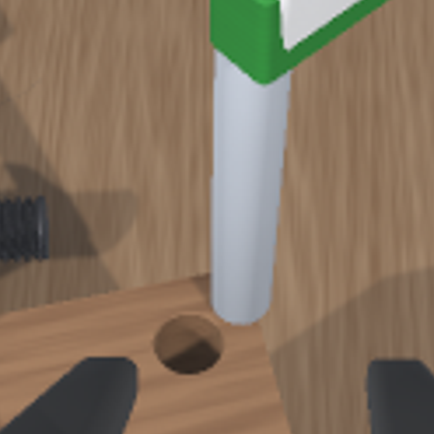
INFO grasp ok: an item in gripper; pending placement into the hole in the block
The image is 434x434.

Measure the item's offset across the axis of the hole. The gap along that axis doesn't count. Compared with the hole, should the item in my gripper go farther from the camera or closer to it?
It should go closer to the camera.

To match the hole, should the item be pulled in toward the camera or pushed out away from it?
Pulled in

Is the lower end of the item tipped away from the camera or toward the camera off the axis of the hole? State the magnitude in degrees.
away, 1.7 deg

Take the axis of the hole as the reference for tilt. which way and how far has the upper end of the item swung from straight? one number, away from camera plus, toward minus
-1.7°
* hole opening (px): [189, 342]
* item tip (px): [240, 300]
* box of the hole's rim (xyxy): [155, 313, 222, 372]
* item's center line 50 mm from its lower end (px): [249, 129]
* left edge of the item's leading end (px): [213, 301]
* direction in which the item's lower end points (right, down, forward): [-0.07, 0.56, 0.82]
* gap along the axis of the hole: 0 mm
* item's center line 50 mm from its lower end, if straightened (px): [242, 121]
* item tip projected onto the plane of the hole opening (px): [240, 301]
